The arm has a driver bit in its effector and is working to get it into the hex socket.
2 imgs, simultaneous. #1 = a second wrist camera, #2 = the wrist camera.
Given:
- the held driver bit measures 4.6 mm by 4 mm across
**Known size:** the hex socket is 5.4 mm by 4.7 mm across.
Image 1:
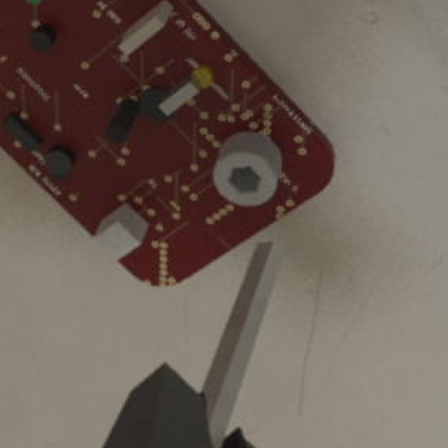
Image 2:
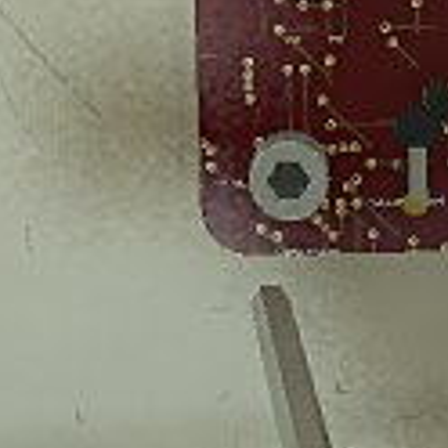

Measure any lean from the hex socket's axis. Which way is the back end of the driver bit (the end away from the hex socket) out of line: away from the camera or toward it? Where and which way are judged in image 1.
Toward it

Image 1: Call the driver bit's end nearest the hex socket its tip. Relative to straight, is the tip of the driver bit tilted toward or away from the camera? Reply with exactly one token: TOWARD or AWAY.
AWAY

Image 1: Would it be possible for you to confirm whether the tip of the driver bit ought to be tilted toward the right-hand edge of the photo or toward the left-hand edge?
It ought to be tilted toward the left-hand edge.

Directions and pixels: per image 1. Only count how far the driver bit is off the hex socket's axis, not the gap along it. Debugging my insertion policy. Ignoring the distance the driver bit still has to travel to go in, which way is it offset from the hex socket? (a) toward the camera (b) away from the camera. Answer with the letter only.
a

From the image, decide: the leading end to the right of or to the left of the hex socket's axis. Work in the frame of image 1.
right
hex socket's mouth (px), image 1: (244, 180)
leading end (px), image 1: (268, 253)
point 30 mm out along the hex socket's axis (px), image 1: (208, 303)
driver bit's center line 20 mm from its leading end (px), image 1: (239, 334)
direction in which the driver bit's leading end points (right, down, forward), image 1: [0.25, -0.27, 0.93]
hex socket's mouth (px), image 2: (289, 181)
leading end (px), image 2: (269, 301)
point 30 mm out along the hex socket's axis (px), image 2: (283, 249)
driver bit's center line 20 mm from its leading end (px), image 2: (289, 378)
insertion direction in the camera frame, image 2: [0.01, -0.08, 1.00]
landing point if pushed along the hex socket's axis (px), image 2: (275, 242)
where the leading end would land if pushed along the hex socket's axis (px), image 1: (289, 163)
